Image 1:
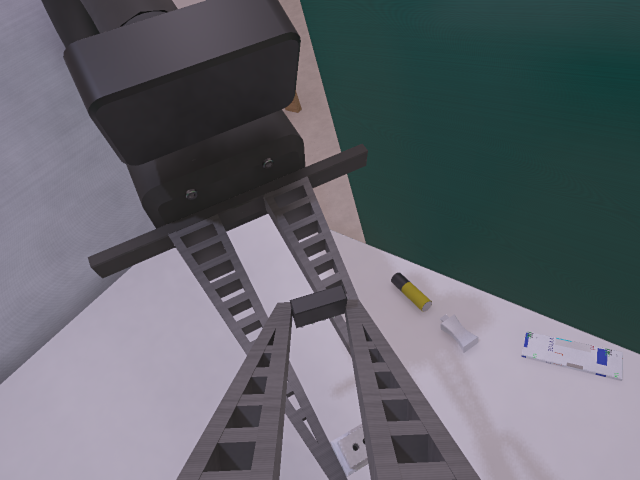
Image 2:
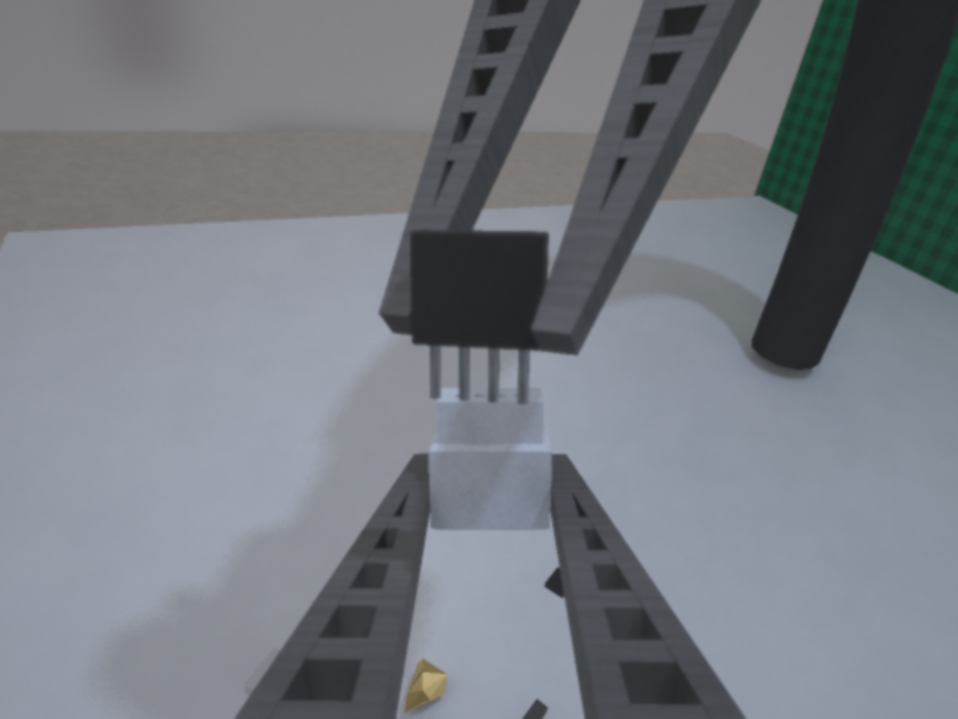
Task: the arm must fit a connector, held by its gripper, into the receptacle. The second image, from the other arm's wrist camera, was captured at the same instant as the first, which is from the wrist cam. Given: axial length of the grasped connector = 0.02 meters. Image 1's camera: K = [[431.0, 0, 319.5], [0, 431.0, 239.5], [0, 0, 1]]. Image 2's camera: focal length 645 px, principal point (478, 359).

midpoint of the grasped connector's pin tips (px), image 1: (318, 320)
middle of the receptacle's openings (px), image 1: (371, 437)
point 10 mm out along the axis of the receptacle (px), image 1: (374, 433)
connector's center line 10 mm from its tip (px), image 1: (318, 310)
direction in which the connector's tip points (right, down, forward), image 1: [-0.01, 0.46, 0.89]
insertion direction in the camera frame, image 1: [0.01, 0.51, 0.86]
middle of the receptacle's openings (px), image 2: (490, 395)
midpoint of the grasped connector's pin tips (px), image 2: (478, 400)
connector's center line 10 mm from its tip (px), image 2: (479, 316)
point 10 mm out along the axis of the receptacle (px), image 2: (490, 339)
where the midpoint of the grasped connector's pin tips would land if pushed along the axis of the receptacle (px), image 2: (479, 489)
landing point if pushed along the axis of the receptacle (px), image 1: (318, 332)

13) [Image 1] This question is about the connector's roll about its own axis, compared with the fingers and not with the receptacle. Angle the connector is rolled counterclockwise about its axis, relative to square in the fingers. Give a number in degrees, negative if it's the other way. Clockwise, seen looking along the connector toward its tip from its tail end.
15.5

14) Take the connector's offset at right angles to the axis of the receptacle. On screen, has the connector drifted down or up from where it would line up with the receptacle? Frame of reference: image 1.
Up

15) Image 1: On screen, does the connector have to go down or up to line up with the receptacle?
Down

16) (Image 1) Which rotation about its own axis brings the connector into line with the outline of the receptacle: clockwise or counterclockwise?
counterclockwise

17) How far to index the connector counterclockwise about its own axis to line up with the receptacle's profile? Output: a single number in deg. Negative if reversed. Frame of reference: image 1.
10.3

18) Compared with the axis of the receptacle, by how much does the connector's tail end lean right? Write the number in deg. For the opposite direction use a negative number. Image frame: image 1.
0.8

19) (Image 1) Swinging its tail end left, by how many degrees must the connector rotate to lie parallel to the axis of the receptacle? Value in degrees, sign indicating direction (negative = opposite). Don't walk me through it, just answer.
0.8

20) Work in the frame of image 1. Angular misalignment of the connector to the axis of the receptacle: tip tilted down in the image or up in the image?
up

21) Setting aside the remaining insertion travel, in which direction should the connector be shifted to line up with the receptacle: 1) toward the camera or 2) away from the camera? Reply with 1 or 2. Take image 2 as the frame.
2

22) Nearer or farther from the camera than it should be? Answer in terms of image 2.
nearer
